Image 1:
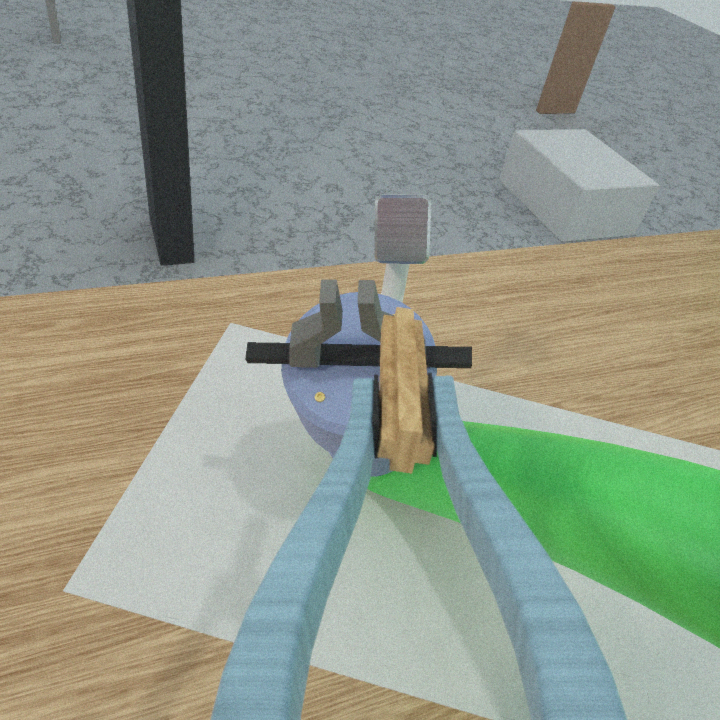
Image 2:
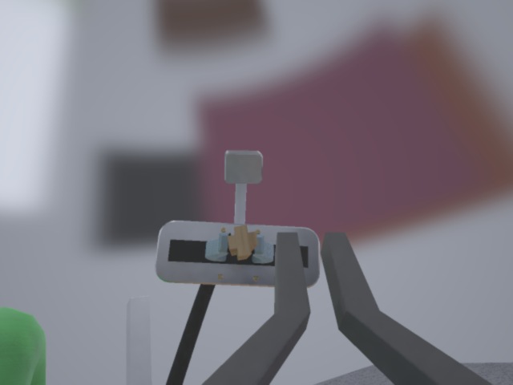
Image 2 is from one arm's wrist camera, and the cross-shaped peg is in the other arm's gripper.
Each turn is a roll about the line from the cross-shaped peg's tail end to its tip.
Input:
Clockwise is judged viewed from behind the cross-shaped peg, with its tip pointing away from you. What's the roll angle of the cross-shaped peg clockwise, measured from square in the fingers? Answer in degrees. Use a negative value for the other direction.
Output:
13

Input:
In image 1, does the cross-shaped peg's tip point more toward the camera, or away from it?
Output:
Away
